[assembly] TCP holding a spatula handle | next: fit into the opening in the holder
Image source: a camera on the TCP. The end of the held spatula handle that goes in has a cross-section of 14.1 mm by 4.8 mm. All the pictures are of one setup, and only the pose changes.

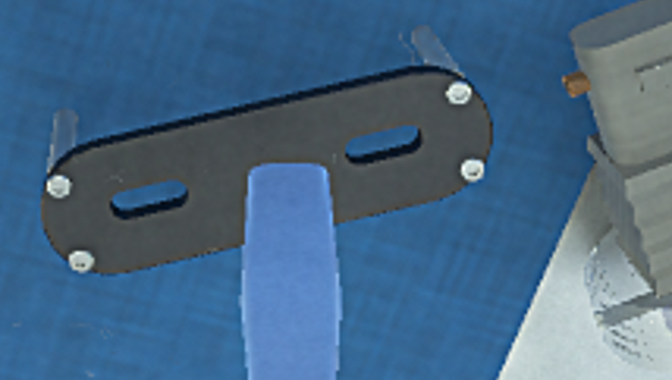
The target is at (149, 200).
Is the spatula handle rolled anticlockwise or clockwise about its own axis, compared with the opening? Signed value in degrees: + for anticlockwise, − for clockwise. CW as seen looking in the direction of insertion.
-11
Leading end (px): (288, 170)
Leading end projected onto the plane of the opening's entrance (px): (278, 134)
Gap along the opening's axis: 17.7 mm

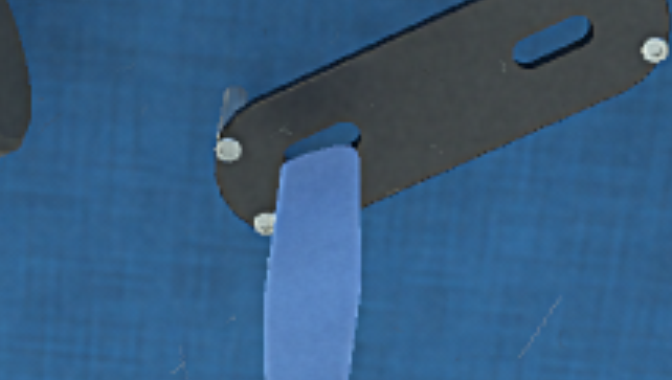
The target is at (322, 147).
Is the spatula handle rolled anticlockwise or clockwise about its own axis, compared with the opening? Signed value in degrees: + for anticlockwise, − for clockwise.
-8
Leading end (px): (320, 158)
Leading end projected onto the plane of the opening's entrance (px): (319, 138)
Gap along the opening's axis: 11.6 mm

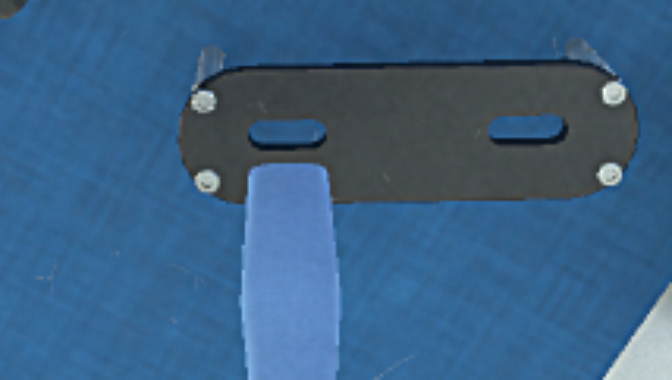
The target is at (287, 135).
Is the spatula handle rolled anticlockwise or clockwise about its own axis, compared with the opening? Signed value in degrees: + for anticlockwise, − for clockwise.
0
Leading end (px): (288, 170)
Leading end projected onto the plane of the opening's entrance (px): (287, 135)
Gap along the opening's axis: 21.4 mm

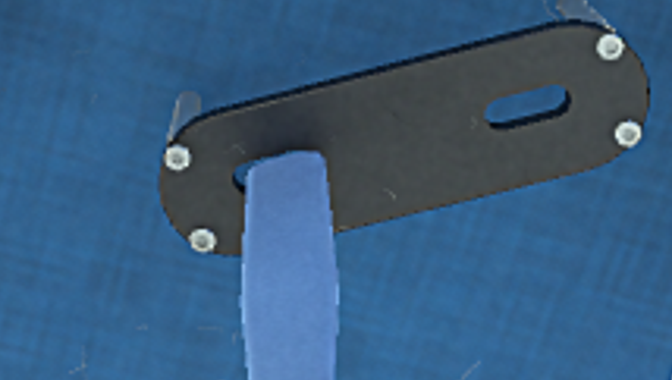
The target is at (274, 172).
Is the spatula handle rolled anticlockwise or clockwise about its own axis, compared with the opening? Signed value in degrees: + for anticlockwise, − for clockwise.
0
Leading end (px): (286, 163)
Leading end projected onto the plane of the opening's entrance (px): (286, 163)
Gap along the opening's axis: 0.2 mm

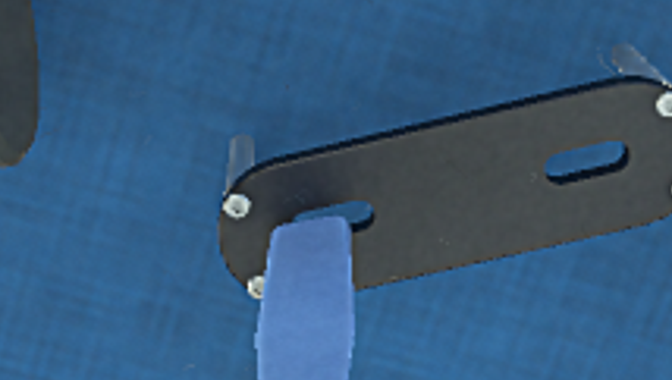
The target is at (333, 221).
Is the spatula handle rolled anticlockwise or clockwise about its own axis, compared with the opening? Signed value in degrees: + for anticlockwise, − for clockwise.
-3
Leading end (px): (310, 227)
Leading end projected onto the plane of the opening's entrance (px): (310, 227)
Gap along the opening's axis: 0.3 mm

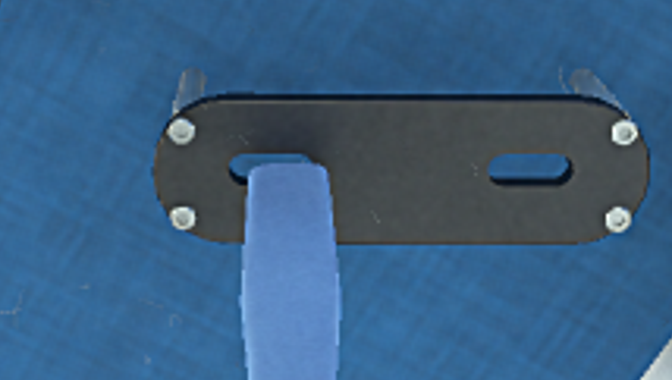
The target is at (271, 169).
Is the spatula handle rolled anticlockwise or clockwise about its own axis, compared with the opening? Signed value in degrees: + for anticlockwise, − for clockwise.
1
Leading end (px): (288, 170)
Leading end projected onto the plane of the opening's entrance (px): (288, 170)
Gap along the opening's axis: 0.1 mm

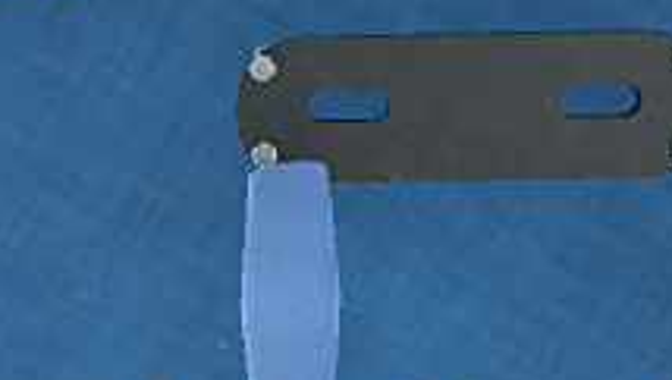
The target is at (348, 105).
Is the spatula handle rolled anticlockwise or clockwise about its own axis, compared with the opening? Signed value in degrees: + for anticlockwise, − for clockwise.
6
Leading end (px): (288, 170)
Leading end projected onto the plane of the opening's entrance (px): (288, 161)
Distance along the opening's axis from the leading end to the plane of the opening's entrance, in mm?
Can't tell exactly from nearly end-on: about 6 to 33 mm. A side view would settle it.
